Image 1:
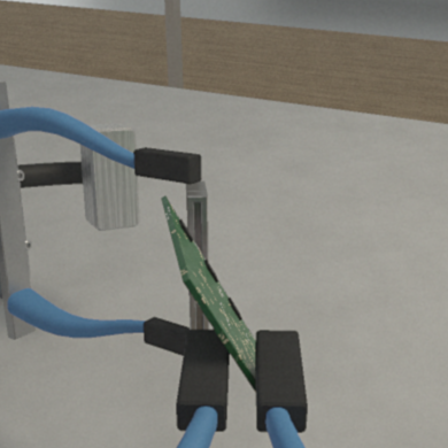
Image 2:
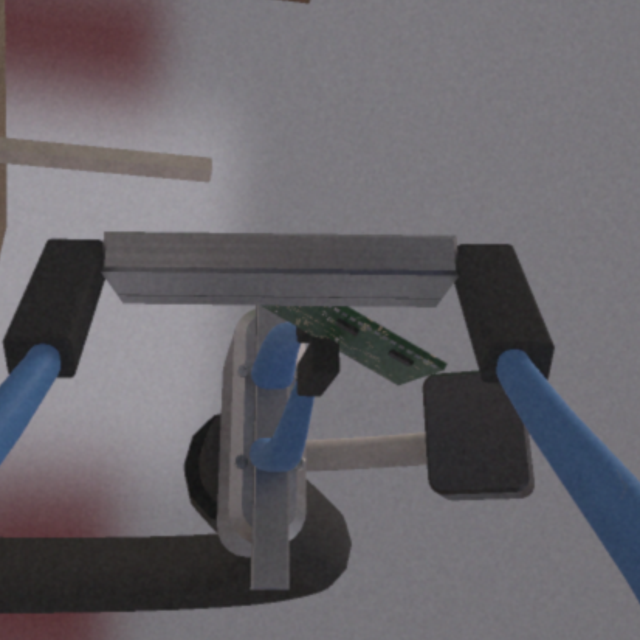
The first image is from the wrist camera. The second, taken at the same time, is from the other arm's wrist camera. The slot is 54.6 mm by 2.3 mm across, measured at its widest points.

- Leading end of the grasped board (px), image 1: (209, 270)
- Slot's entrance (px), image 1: (199, 280)
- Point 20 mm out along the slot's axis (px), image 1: (201, 303)
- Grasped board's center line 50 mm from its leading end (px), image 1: (239, 348)
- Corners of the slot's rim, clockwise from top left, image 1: (193, 203), (200, 203), (203, 352), (197, 352)
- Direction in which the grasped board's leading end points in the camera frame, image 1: [-0.18, -0.37, 0.91]
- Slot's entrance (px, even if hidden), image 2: (279, 288)
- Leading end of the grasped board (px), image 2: (335, 303)
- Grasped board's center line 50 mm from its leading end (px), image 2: (319, 329)
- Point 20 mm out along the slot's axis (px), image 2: (279, 311)
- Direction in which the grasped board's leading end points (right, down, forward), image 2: [0.04, -0.30, -0.95]
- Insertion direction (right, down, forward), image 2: [0.01, -0.39, -0.92]
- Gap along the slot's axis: 23.2 mm
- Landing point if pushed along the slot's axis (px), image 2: (343, 275)
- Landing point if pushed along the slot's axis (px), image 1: (206, 246)

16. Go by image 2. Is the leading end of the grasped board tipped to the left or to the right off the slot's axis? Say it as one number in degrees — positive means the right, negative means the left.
+1

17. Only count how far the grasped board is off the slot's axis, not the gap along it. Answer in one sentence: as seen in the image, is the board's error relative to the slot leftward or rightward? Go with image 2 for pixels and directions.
Its error is rightward.

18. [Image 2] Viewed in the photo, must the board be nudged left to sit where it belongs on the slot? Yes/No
Yes

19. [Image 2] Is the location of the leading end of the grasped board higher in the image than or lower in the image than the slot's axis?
Higher

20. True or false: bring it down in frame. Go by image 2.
True

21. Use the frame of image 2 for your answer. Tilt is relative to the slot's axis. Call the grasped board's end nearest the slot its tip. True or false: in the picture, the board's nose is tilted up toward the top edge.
False

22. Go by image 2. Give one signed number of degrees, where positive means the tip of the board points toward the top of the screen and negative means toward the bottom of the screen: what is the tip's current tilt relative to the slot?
-5

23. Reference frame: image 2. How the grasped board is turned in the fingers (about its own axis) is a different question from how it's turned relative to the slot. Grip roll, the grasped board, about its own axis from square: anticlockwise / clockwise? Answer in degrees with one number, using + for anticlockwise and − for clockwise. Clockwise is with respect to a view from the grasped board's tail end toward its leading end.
+29

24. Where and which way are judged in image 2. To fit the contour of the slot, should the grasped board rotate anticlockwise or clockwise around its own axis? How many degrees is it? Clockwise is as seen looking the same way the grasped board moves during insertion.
Clockwise, 29 deg

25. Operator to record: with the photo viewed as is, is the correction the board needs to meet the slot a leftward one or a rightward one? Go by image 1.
Leftward

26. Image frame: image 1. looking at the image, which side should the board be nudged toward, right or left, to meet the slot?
left

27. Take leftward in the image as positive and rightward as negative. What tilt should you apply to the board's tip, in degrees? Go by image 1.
-5°

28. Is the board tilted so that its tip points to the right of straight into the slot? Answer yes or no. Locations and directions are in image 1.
no
